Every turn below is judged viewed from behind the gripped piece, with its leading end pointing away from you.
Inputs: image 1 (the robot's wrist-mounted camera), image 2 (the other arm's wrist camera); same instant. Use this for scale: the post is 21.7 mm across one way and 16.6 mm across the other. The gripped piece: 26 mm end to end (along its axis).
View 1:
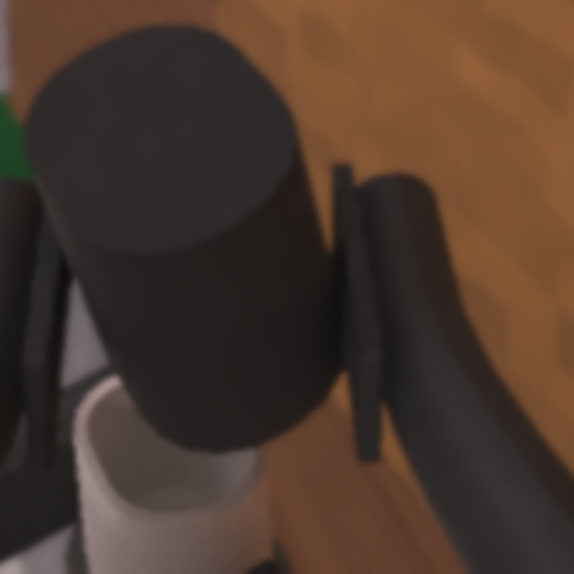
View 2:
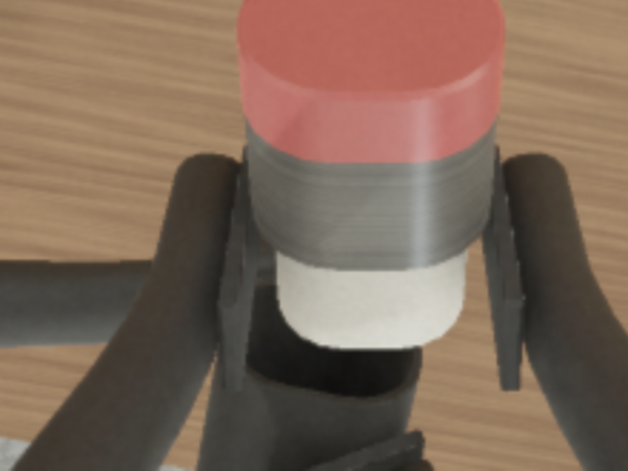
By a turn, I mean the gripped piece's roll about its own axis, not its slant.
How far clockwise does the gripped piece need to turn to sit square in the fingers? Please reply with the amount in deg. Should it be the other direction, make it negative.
28.8
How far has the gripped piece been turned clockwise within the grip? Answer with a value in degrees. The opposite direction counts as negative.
-28.8
